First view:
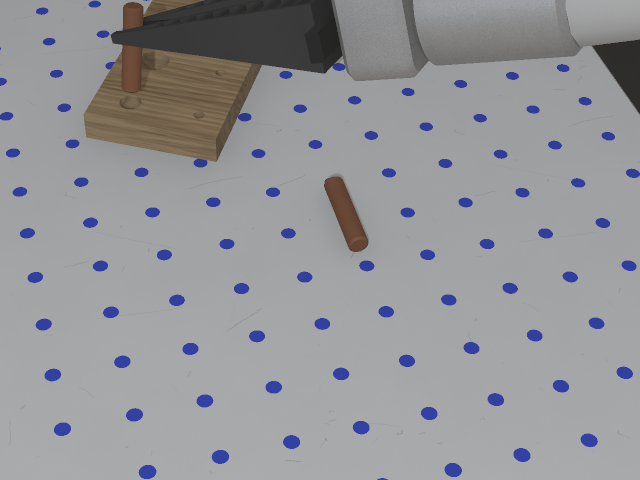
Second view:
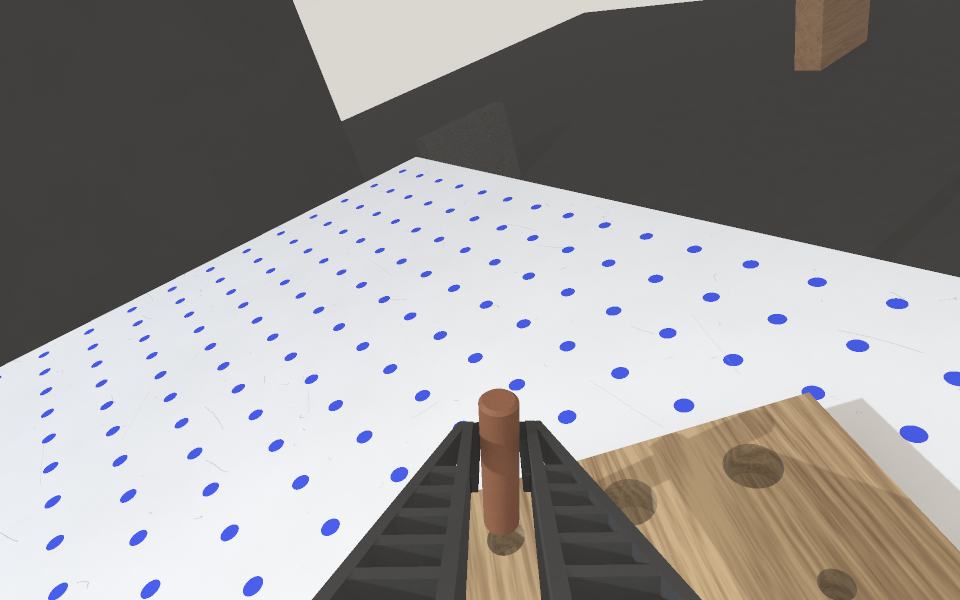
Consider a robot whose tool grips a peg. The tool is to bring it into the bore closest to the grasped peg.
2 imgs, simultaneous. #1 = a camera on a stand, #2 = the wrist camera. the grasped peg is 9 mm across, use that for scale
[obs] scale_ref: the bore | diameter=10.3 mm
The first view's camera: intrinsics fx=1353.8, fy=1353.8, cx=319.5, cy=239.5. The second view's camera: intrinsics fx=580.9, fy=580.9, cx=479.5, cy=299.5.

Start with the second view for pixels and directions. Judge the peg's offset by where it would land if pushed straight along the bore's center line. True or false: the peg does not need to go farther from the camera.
False
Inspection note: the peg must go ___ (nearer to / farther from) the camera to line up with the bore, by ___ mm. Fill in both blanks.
Farther from, 1 mm
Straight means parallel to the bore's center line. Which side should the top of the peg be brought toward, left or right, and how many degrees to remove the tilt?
Left, 13°
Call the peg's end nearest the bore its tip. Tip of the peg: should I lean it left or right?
Right.
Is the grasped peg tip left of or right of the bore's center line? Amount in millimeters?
0 mm
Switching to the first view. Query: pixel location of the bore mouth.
[130, 102]
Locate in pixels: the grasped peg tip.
[131, 89]
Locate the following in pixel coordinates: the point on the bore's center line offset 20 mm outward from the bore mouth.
[127, 67]
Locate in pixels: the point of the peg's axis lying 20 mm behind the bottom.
[132, 49]
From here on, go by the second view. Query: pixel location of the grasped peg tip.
[501, 522]
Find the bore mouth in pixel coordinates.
[506, 537]
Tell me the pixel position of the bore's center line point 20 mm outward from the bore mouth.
[486, 488]
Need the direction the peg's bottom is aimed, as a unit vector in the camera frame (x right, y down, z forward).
[0.03, 0.85, 0.53]
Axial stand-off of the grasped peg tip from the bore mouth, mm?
7 mm
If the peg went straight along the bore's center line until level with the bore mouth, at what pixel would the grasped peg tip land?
[508, 539]
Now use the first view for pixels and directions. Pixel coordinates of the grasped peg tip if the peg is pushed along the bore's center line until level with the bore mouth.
[132, 102]
